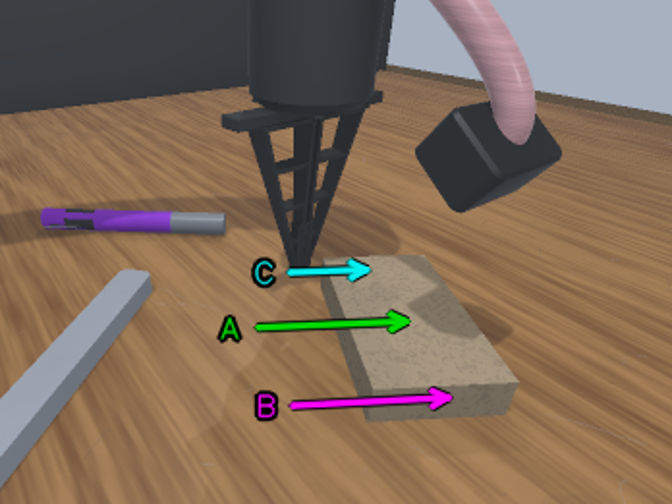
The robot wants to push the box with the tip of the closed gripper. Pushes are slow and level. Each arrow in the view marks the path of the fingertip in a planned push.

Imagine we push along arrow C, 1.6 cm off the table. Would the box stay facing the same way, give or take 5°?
No.
